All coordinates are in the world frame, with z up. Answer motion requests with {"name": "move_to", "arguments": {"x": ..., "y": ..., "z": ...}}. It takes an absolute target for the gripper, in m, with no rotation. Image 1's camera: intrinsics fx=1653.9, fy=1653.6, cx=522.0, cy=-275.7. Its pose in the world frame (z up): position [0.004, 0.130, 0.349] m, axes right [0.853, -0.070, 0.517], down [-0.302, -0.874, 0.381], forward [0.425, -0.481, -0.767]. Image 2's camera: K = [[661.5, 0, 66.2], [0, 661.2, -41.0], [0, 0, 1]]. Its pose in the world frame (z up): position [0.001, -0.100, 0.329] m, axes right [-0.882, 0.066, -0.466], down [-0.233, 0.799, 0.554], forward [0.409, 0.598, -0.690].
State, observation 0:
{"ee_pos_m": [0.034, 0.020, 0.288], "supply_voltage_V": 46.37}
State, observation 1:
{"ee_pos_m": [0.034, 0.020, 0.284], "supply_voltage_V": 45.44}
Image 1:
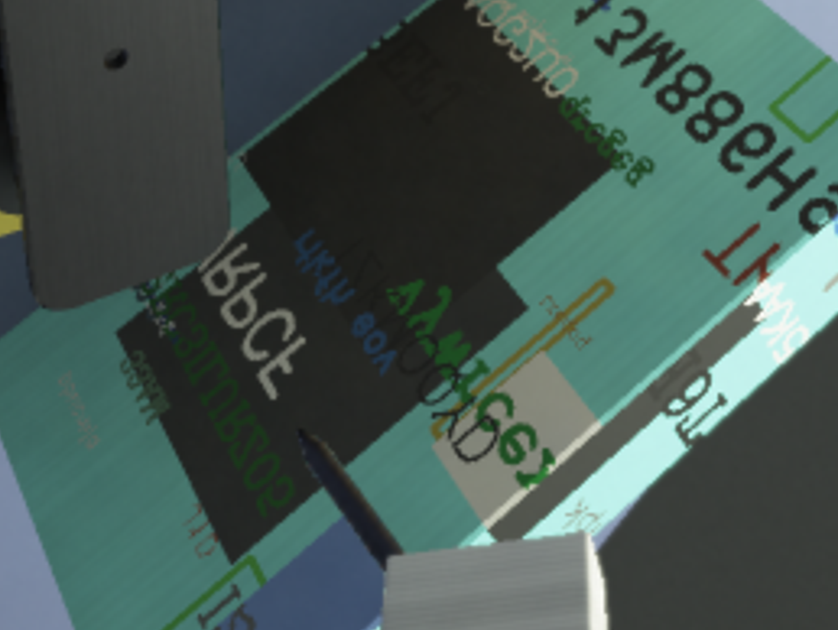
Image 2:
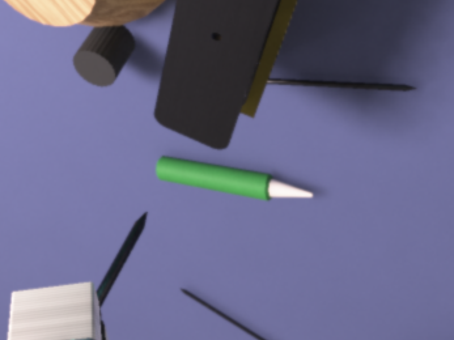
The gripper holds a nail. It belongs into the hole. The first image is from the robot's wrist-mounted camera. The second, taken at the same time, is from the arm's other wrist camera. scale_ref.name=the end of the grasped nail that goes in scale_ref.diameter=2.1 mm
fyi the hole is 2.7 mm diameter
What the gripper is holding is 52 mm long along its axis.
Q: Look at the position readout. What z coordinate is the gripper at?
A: 0.284
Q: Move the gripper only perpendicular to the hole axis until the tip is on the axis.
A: {"name": "move_to", "arguments": {"x": 0.037, "y": 0.020, "z": 0.284}}
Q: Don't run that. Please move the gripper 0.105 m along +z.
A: {"name": "move_to", "arguments": {"x": 0.034, "y": 0.020, "z": 0.389}}
